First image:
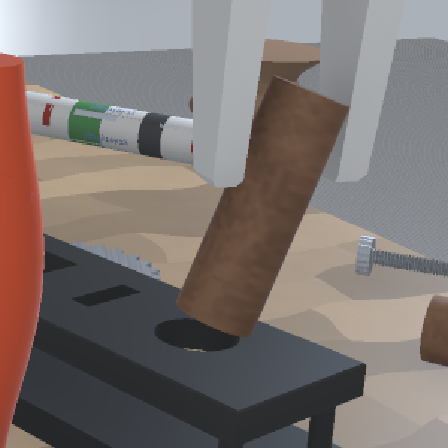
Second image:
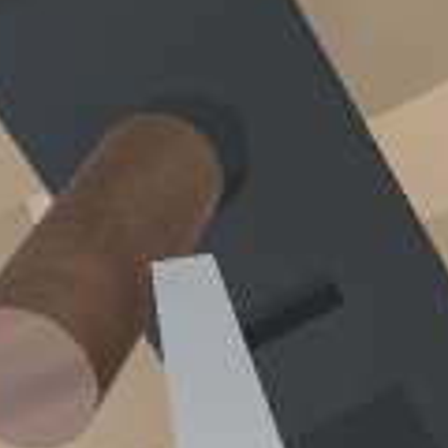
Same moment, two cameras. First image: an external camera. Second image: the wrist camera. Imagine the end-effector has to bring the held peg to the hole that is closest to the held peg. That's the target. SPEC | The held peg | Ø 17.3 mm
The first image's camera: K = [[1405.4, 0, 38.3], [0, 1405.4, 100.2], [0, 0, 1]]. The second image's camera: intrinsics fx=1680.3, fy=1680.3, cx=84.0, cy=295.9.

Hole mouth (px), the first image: (196, 334)
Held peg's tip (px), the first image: (213, 318)
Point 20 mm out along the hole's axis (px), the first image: (204, 244)
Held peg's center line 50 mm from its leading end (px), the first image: (306, 101)
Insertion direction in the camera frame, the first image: [-0.06, 0.97, 0.22]
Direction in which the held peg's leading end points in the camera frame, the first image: [-0.38, 0.92, 0.10]
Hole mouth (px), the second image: (184, 157)
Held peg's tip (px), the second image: (158, 174)
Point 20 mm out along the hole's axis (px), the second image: (197, 221)
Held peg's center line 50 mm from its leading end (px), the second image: (27, 368)
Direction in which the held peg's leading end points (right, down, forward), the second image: [0.31, -0.47, 0.82]
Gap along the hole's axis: 3.1 mm
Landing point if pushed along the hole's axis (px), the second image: (156, 165)
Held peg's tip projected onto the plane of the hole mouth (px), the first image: (212, 332)
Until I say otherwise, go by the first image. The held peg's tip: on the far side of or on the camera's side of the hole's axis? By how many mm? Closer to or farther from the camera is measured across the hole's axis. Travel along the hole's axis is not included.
Far side, 2.2 mm
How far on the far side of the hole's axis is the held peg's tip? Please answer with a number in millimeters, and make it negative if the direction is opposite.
2.2
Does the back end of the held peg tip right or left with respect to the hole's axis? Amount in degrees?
Right, 18°
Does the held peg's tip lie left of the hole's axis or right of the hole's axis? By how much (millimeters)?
Right, 3.2 mm
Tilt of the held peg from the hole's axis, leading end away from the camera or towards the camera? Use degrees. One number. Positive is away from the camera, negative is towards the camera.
-9
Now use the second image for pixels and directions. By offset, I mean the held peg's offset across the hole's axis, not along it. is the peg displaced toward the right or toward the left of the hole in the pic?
toward the left
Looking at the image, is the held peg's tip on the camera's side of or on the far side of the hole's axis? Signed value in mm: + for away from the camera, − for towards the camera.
0.3
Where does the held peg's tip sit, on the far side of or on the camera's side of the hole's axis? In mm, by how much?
Far side, 0.3 mm
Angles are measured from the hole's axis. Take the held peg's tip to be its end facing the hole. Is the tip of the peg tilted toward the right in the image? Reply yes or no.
yes
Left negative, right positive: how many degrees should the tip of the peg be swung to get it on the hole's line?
-20°
